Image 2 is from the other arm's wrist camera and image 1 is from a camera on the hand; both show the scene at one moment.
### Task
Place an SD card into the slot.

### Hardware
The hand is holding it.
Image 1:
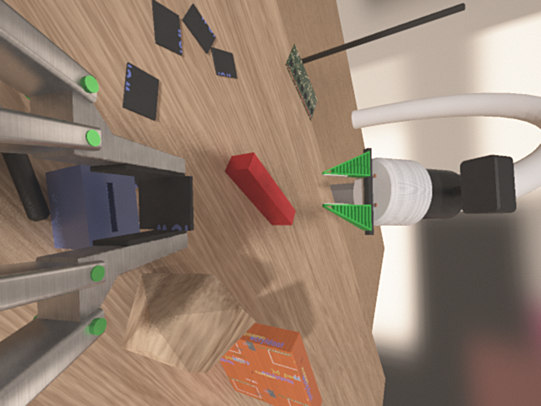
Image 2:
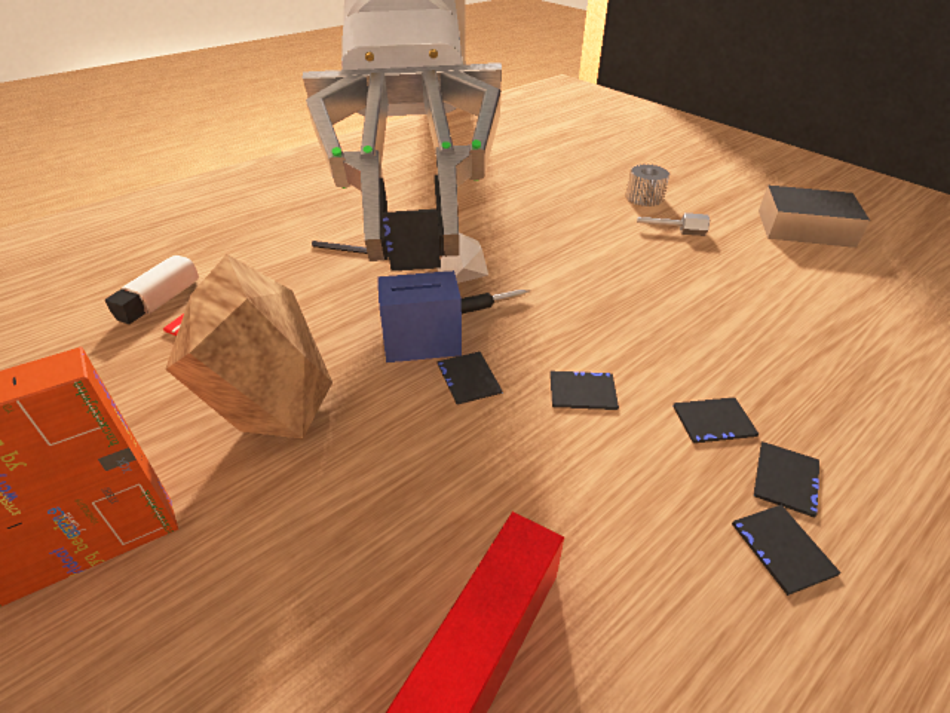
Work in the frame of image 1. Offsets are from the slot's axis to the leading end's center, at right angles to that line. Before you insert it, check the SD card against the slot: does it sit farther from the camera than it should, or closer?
Farther
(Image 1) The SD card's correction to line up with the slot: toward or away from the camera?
Toward
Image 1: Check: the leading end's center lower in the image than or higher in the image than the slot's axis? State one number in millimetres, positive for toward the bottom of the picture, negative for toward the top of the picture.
-0.4
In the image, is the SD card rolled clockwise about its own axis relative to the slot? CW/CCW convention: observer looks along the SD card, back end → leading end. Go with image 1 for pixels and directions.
Yes
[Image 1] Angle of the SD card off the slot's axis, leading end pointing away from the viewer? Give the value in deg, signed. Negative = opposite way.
-6.3
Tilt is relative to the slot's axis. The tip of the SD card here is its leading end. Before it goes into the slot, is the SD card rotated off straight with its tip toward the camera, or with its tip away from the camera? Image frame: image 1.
It's rotated with its tip toward the camera.
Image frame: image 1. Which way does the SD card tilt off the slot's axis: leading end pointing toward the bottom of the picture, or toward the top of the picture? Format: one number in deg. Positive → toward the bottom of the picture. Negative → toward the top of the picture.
-2.1
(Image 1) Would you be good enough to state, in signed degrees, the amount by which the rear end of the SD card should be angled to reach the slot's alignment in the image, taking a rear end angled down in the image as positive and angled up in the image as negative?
-2.1°
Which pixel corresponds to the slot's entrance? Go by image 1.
(112, 207)
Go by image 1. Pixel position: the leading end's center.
(140, 204)
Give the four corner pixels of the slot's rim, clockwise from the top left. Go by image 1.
(106, 182), (112, 182), (117, 231), (112, 232)
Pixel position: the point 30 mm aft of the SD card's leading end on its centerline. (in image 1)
(188, 203)
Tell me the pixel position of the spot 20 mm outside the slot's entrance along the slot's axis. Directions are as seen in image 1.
(136, 205)
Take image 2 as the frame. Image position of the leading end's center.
(416, 268)
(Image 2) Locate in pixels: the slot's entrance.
(416, 287)
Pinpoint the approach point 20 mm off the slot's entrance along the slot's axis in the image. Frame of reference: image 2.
(413, 252)
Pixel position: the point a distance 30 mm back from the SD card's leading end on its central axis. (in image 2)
(410, 215)
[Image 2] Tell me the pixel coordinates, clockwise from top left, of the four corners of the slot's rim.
(391, 287), (440, 283), (441, 286), (392, 290)
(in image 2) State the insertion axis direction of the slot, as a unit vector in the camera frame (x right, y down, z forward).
[-0.01, 0.75, 0.67]
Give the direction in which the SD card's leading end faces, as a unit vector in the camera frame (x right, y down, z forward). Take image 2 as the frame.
[0.01, 0.67, 0.75]
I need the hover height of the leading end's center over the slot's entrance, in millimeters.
14.5 mm
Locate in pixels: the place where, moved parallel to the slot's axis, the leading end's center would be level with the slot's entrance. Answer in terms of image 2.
(417, 293)
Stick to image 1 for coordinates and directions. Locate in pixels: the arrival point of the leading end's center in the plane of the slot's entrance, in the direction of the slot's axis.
(123, 205)
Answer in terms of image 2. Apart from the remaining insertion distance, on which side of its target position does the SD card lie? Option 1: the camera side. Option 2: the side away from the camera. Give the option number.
1
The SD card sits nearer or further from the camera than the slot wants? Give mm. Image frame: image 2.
Nearer, 5.6 mm.
